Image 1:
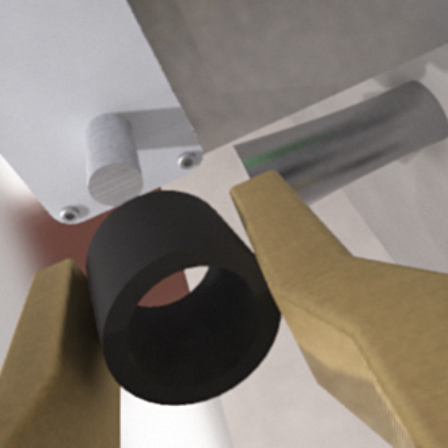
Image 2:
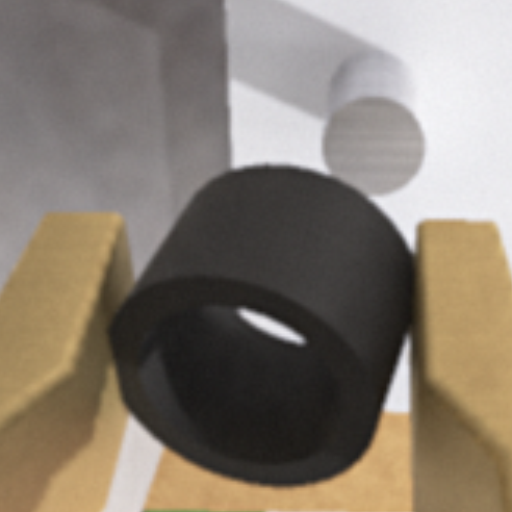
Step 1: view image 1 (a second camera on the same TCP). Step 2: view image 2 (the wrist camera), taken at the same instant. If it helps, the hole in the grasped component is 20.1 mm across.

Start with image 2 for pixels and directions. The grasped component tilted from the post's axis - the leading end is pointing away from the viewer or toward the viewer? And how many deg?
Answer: 13° toward

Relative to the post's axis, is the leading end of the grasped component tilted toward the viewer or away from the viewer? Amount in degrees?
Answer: 13° toward

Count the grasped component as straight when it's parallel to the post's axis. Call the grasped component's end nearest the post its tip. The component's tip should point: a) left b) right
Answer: a

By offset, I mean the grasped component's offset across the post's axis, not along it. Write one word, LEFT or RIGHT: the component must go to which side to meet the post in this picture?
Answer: RIGHT

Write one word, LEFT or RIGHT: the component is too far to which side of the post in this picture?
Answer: LEFT

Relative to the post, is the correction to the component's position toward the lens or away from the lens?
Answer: Toward the lens

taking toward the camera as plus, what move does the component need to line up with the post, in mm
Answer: +4.1 mm

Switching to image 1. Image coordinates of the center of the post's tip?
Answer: [115, 185]

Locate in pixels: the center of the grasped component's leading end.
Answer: [159, 258]

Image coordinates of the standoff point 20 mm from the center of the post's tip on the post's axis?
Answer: [123, 248]

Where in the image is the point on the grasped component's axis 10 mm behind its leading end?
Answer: [176, 292]

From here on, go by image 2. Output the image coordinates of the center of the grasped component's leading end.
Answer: [296, 271]

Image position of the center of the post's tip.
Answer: [373, 147]

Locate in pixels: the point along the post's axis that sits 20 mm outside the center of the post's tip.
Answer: [373, 207]

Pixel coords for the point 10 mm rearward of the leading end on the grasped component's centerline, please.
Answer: [267, 331]

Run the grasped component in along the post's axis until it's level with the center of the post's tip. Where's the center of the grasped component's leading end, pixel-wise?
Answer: [311, 173]

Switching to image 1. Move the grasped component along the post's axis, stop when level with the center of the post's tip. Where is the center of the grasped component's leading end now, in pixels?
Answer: [139, 161]

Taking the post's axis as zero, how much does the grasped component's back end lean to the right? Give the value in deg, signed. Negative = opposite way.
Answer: 8
